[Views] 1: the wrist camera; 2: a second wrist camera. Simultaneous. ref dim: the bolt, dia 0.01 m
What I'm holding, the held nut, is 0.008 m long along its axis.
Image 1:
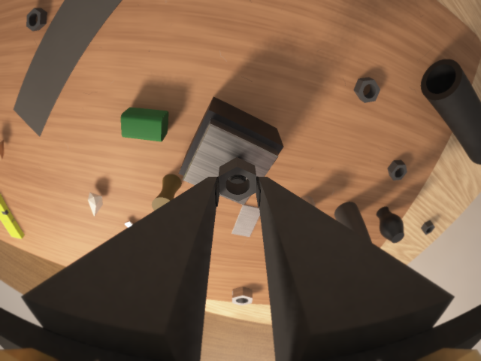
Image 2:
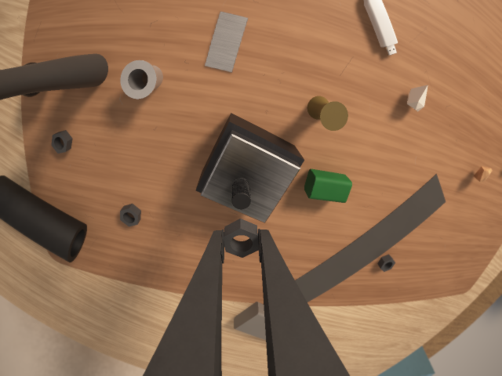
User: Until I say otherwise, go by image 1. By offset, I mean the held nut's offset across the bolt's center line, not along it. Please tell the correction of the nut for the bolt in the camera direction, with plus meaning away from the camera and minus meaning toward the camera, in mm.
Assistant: +13 mm
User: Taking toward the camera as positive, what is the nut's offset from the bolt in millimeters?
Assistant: 13 mm
